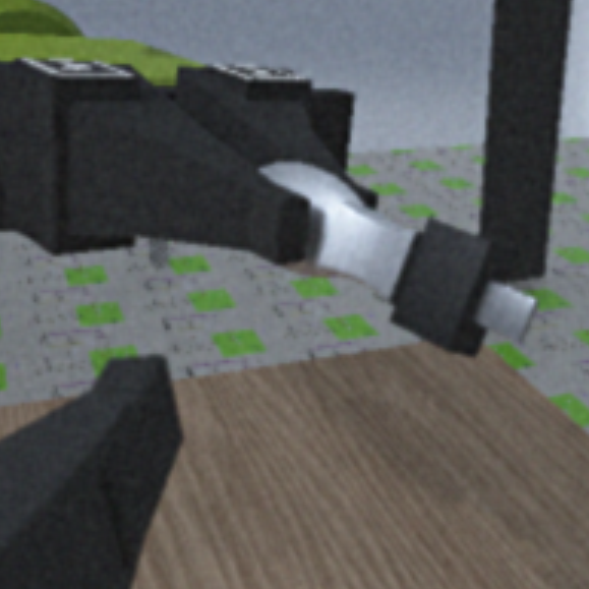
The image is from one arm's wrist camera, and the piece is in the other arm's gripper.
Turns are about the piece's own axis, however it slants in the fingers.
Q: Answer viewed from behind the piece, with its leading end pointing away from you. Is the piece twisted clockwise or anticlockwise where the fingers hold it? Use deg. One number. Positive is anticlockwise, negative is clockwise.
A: +19
